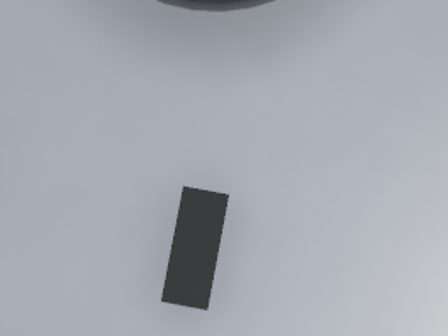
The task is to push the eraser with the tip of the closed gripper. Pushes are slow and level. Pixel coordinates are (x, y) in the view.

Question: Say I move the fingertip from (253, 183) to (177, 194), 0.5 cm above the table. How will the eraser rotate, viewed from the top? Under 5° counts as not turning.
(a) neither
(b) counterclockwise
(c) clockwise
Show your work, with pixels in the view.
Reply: In the view, it goes mostly left.
The center of mass is at (195, 248).
The push's line passes above the center of mass.
Pushing left, above the center of mass, turns it counterclockwise.
Answer: b
